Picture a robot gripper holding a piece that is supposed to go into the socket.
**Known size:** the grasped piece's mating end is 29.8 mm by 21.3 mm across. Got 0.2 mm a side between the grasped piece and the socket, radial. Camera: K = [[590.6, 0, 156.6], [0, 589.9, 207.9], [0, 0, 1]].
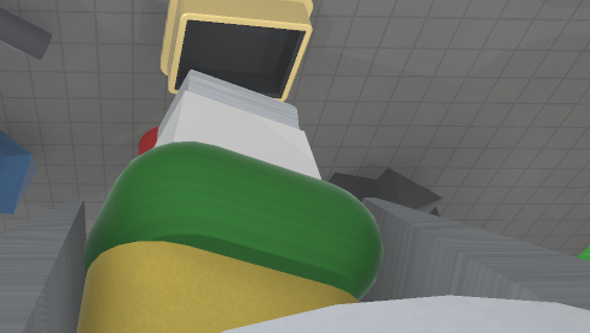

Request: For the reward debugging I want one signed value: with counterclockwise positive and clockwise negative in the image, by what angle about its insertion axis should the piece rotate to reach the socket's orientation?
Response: 14°
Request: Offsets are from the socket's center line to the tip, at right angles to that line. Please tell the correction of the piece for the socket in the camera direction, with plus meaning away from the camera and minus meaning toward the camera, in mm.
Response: -2.3 mm
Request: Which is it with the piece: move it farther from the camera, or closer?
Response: Move it closer to the camera, 2.3 mm.
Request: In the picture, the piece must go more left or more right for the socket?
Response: More right
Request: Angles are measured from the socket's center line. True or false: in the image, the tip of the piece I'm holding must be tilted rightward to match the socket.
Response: False
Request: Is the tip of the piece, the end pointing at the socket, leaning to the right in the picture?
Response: Yes
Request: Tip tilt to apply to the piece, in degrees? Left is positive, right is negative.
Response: +5°
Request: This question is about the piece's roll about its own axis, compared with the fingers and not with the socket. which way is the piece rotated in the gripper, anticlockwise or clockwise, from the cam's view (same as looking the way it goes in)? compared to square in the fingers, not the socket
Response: clockwise
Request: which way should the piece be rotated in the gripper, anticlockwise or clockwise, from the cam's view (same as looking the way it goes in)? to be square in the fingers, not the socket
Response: anticlockwise
